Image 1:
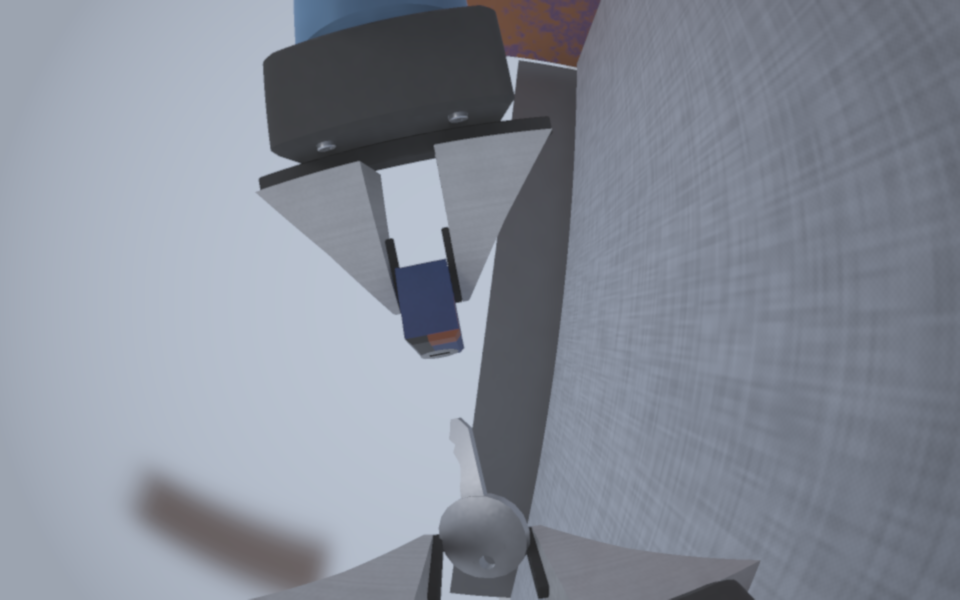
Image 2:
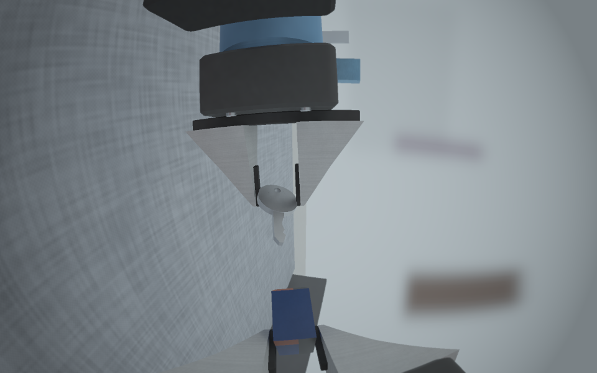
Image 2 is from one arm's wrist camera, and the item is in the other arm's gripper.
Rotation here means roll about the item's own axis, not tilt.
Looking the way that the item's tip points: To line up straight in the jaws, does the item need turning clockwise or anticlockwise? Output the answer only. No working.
clockwise
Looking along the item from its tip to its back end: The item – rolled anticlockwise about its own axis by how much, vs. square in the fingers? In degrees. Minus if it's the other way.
-22.2
